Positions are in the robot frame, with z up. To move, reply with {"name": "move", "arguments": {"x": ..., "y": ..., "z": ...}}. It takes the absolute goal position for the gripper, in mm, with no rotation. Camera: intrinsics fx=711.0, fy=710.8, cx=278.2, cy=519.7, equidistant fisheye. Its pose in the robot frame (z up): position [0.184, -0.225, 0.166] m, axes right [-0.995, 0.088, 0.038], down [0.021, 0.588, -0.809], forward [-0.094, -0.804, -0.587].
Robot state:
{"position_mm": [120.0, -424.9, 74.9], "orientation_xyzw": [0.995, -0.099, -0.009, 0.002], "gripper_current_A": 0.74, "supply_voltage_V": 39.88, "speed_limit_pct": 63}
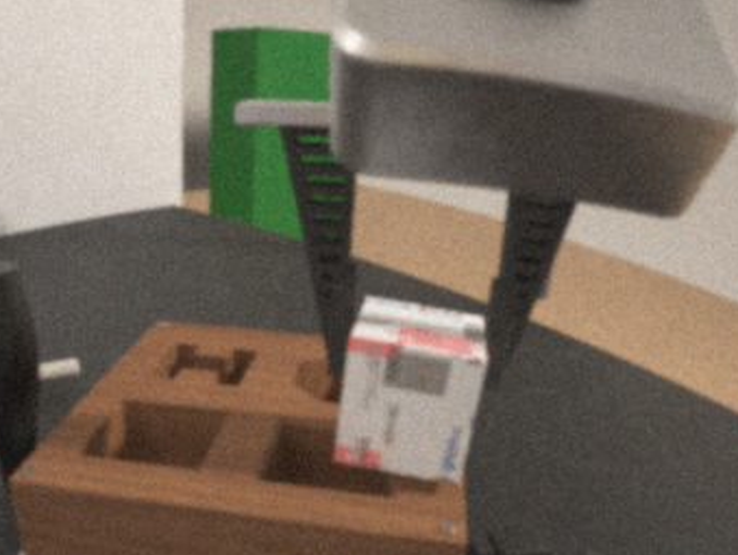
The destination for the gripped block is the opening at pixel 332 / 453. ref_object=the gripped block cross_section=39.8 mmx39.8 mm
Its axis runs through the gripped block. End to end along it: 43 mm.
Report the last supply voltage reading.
39.88 V
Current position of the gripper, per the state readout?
[120.0, -424.9, 74.9]
